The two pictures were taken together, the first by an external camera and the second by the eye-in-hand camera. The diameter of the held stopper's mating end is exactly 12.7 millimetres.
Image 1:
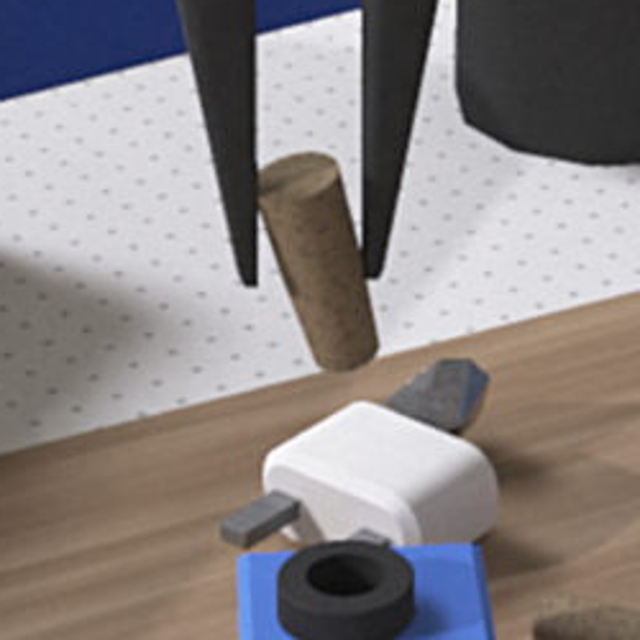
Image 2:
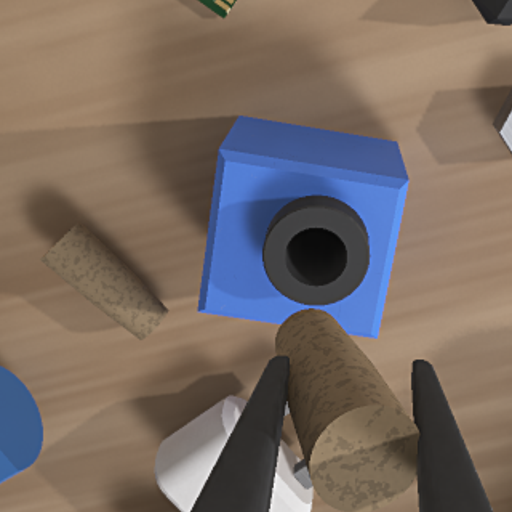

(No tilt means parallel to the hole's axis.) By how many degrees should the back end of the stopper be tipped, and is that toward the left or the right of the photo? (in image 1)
12.9°, toward the right.
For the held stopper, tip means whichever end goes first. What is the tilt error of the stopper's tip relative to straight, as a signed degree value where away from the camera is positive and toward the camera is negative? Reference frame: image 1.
+6.3°
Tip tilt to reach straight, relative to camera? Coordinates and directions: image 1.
6.3° toward the camera.
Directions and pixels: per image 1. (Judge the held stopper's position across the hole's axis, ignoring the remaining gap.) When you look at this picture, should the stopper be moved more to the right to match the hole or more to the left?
left
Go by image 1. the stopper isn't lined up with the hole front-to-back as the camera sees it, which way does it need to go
back, away from the camera
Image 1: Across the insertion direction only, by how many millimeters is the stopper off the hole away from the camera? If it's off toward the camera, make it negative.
-4 mm
